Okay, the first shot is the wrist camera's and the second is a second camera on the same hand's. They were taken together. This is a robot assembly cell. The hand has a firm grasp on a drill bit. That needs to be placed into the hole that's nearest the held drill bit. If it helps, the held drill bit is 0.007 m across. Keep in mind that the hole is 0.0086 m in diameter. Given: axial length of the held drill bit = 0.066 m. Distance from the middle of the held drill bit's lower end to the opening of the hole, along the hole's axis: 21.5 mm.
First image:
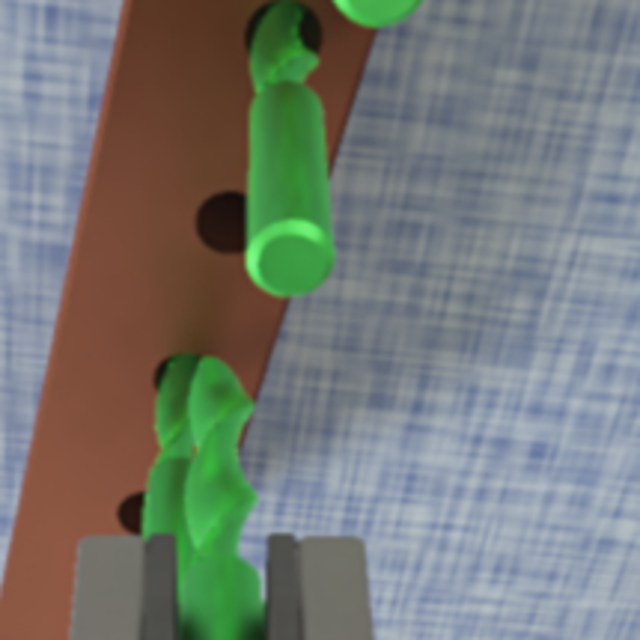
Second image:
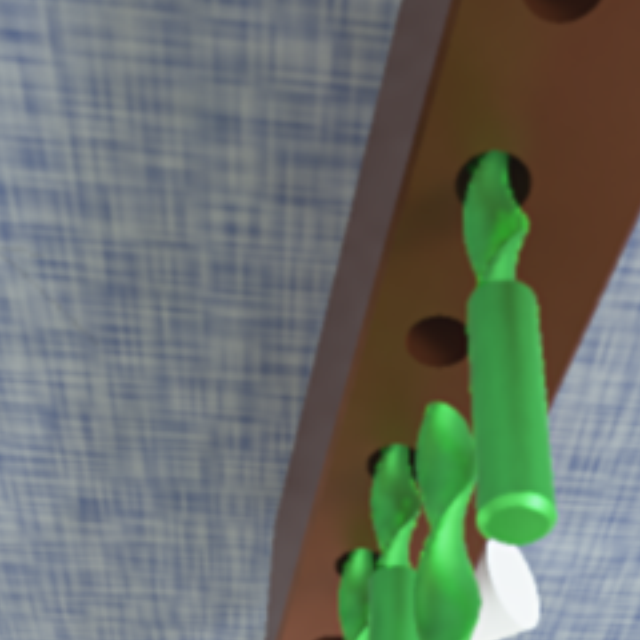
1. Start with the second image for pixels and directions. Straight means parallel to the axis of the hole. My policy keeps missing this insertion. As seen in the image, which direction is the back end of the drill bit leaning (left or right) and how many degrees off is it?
Left, 2 degrees
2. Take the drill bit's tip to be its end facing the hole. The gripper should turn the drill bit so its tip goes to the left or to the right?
So the tip goes to the left.
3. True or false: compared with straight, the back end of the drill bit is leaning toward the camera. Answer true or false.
false
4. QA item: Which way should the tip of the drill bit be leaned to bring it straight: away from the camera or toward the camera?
The tip should be leaned 6° away from the camera.
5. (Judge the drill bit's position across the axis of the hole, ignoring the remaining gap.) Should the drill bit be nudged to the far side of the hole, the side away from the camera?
Yes
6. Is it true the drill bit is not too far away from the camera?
Yes
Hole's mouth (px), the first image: (230, 223)
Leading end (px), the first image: (221, 380)
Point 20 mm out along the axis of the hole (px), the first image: (227, 312)
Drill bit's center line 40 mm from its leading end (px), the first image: (221, 610)
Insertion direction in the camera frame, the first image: [0.02, -0.60, 0.80]
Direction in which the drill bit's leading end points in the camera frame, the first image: [0.00, -0.52, 0.86]
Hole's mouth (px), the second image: (439, 342)
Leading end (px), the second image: (448, 420)
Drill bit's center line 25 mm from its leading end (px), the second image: (447, 617)
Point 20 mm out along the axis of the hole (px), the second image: (442, 459)
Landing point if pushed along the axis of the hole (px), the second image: (444, 292)
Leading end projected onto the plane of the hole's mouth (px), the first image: (226, 280)
